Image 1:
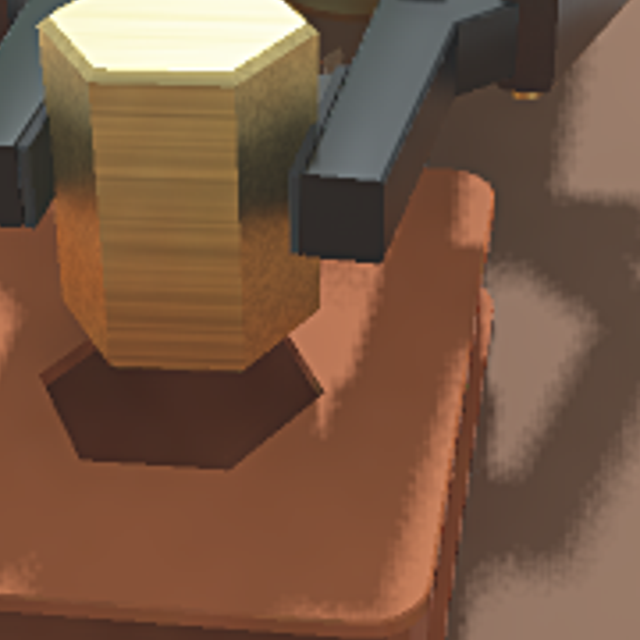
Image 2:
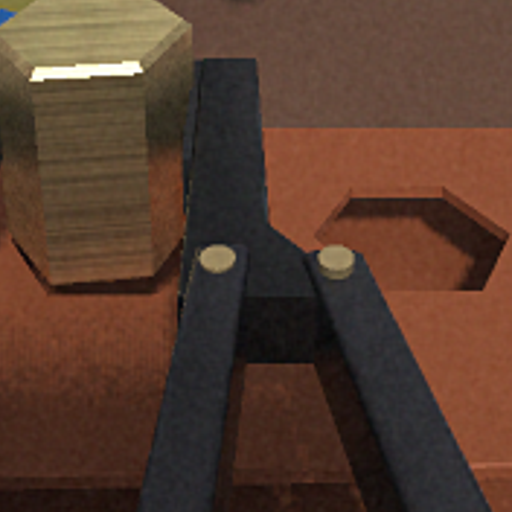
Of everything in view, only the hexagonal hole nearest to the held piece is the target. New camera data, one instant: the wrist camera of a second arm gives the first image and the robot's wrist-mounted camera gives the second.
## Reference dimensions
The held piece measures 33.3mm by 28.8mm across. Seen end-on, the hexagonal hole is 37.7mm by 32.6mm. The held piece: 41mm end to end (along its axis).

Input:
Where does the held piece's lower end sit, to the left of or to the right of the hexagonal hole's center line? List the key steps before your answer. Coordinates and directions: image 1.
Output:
Bottom at (191, 312), hexagonal hole at (180, 383)
Gap along the axis ≈ 6.4 mm
Pushed straight in, it lands at (195, 352)
Its miss has a component of 17.6 px to the right
Scale that way ≈ 7.71 px/mm
Offset = 17.6 / 7.71 = 2.3 mm
Answer: Right
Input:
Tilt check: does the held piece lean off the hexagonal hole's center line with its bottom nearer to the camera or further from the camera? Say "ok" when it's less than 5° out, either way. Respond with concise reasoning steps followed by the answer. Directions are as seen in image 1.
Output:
If it were straight, the held piece would be seen about 54° from end-on
It's seen about 57° from end-on
Its back end leans 57 - 54 = 3° further from the camera, so its bottom points nearer to the camera
Answer: ok
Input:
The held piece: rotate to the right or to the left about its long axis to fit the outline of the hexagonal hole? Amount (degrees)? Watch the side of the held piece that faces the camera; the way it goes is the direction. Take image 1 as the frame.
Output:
Left, 5°
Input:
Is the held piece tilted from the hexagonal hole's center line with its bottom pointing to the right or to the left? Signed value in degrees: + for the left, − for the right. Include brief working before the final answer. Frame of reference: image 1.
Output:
Bottom at (191, 312)
30 mm back along its center line: (181, 103)
If it were straight, that would be at (171, 111)
The difference has a component of 10.8 px to the right
At about 8.31 px/mm, that's 10.8 / 8.31 = 1.3 mm
Its back end leans asin(1.3 / 30) = 2° that way, so its bottom points to the left
Answer: +2
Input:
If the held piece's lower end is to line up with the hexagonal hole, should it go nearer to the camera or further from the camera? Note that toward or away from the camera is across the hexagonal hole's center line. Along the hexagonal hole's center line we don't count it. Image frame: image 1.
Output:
Nearer
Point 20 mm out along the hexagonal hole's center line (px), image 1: (167, 255)
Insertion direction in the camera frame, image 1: [0.04, 0.76, 0.65]
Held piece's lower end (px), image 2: (104, 229)
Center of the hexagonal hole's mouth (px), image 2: (112, 237)
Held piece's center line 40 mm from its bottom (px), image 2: (89, 30)
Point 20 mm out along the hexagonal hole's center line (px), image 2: (109, 142)
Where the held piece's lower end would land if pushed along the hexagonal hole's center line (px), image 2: (105, 260)
